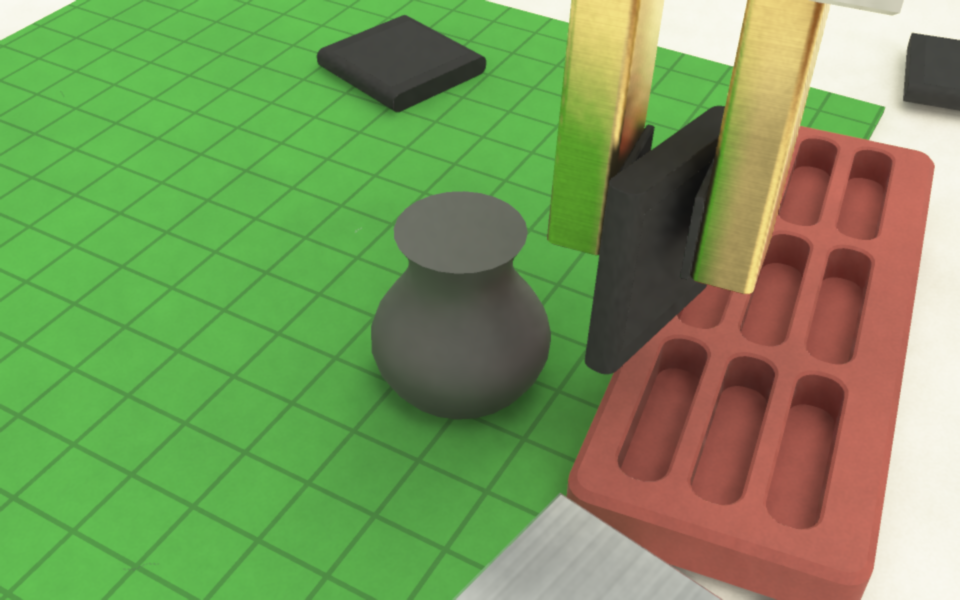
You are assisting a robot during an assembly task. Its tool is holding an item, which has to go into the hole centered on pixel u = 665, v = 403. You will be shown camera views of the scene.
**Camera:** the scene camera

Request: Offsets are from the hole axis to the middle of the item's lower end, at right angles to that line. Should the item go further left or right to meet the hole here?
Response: right
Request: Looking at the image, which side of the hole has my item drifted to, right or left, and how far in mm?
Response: Left, 6.5 mm
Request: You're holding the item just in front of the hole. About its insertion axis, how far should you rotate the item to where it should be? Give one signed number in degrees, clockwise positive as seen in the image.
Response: -16°
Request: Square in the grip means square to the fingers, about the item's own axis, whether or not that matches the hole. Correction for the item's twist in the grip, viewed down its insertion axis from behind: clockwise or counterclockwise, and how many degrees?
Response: Counterclockwise 16°
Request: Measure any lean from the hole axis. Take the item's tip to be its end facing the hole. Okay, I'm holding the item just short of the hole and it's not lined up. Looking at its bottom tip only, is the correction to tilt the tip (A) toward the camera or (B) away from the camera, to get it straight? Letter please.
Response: B
